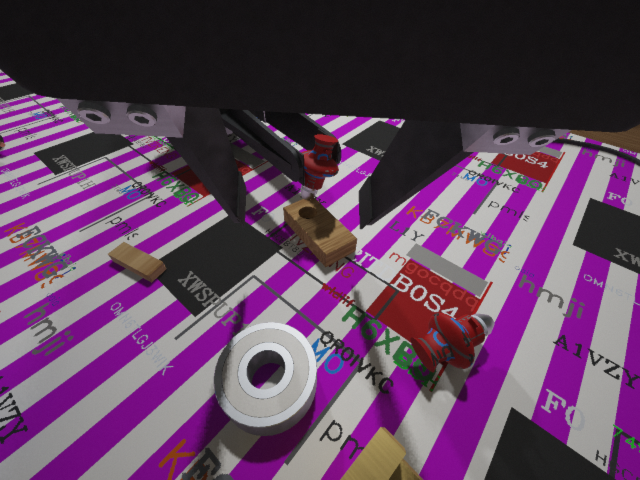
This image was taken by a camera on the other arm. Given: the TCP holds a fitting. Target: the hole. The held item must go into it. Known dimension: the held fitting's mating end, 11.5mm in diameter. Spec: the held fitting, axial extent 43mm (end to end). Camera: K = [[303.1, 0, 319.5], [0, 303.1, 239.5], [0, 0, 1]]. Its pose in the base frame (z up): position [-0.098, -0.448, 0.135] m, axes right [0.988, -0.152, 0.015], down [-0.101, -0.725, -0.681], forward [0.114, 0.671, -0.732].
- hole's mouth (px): [307, 212]
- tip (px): [306, 197]
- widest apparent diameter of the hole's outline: 18 px
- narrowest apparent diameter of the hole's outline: 12 px
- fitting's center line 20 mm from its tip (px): [315, 171]
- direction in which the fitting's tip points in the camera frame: [-0.31, 0.76, 0.57]
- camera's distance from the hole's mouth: 21.5 cm
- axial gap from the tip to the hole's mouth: 11.3 mm
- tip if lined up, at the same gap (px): [307, 200]
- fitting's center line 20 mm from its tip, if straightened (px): [305, 173]
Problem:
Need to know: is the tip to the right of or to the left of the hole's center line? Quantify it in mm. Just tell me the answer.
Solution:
0.6 mm left
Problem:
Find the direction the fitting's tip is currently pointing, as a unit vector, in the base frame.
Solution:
[-0.32, -0.12, -0.94]
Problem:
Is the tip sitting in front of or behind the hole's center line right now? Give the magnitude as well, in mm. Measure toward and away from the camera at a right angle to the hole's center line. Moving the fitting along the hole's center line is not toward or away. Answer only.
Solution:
2.6 mm behind
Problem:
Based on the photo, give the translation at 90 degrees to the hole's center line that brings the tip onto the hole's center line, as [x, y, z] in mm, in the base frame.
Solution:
[0.3, -2.7, 0.0]
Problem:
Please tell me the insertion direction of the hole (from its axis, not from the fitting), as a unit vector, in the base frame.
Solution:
[0.00, 0.00, -1.00]
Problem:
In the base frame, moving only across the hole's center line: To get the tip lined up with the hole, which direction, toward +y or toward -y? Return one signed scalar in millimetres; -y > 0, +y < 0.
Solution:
2.7
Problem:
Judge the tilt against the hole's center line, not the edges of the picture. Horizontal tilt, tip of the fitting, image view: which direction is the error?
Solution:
Left
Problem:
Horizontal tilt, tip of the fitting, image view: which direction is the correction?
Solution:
Right
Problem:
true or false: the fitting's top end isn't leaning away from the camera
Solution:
false
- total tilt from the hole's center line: 20.0 deg
